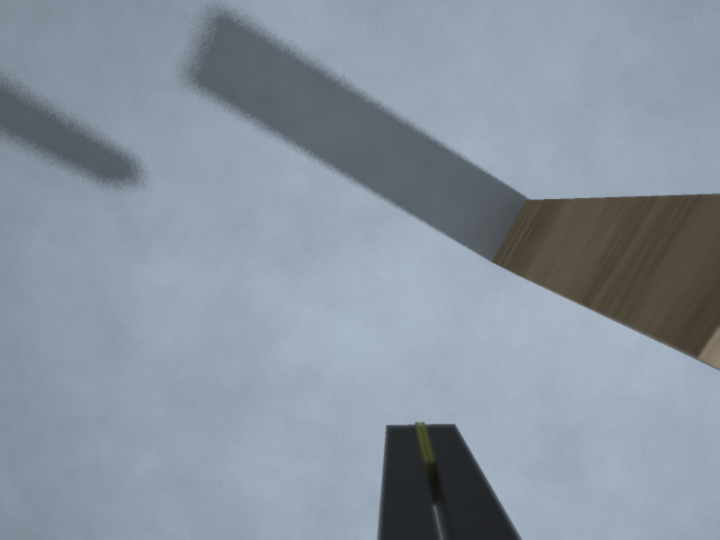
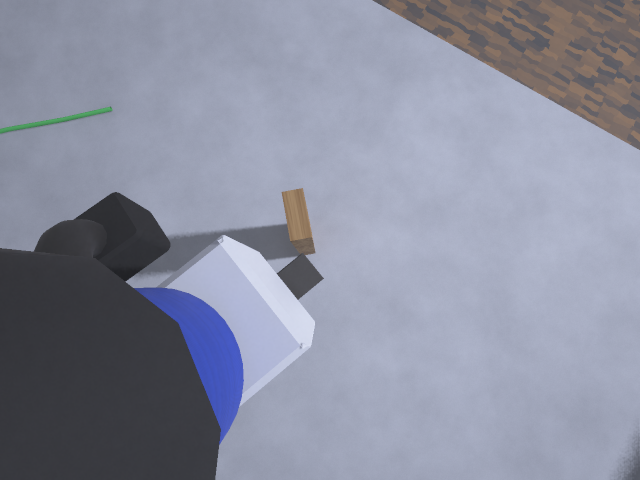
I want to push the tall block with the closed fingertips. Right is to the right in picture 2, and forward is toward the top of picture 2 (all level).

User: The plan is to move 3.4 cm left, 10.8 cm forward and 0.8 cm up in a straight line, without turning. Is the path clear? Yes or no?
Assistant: Yes
